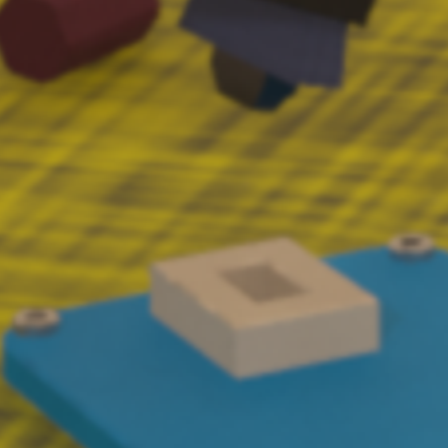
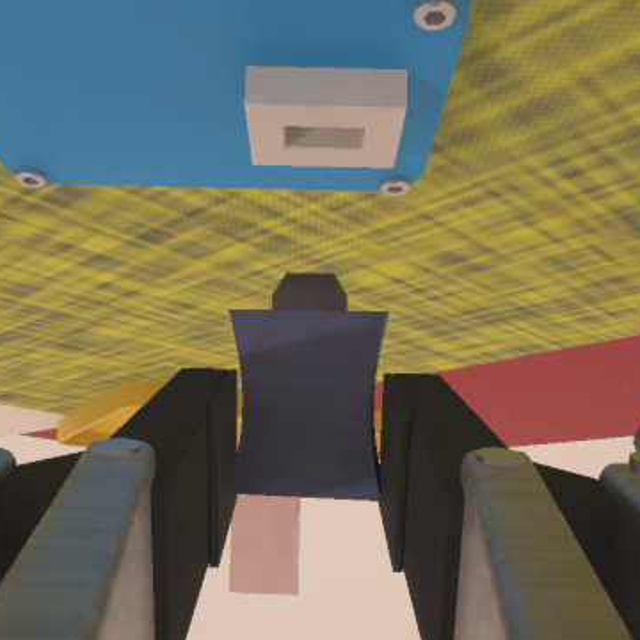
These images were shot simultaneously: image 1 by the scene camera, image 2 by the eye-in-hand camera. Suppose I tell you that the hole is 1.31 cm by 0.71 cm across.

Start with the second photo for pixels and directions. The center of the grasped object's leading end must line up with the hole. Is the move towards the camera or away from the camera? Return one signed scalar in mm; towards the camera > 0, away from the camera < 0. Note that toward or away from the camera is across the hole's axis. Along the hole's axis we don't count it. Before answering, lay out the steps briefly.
The second photo: tip at [310, 273], hole at [324, 139]
The first photo: tip at [245, 103], hole at [262, 280]
Let g be the gap along the axis, d the offset away from the second photo's camera, and s the offset to the right in the second photo
s ≈ -1.8 mm
In the second photo it looks 20.2 mm out along the axis: 0.88 g + 0.48 d = 20.2
In the first photo it looks -1.4 mm across the axis (right is positive): 0.9 d - 0.43 s = -1.4
Solving: g = 24.3 mm, d = -2.4 mm
=> -2.4
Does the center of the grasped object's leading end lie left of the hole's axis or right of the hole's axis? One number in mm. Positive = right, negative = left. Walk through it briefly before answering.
Tip at [310, 273], hole at [324, 139]
Gap along the axis ≈ 24.4 mm
Pushed straight in, it lands at [313, 132]
Its miss has a component of 10.7 px left
Scale that way ≈ 6.0 px/mm
Offset = 10.7 / 6.0 = 1.8 mm
=> -1.8
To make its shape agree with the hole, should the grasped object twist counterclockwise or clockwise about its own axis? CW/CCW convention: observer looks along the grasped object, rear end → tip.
Clockwise
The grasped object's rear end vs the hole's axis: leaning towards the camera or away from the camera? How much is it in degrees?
18 degrees away
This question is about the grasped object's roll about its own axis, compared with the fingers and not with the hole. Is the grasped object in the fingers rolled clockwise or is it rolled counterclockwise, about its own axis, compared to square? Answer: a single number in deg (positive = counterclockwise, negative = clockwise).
9
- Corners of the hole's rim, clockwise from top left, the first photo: [214, 269], [265, 258], [310, 291], [259, 301]
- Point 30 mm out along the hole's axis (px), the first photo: [256, 52]
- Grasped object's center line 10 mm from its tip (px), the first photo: [266, 25]
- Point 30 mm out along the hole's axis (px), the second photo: [321, 311]
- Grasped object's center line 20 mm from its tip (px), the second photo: [308, 397]
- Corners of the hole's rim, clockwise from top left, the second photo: [284, 127], [364, 129], [361, 151], [285, 149]
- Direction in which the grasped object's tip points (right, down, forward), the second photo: [0.02, -0.99, -0.16]
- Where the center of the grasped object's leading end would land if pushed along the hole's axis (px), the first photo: [250, 288]
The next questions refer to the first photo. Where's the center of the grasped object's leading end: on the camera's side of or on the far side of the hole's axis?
Camera's side
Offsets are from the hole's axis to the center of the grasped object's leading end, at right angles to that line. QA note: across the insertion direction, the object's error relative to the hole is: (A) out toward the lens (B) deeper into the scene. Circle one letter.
A
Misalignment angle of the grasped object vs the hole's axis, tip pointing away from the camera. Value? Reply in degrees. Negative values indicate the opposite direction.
-8
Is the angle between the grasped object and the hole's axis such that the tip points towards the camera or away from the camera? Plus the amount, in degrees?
8 degrees towards
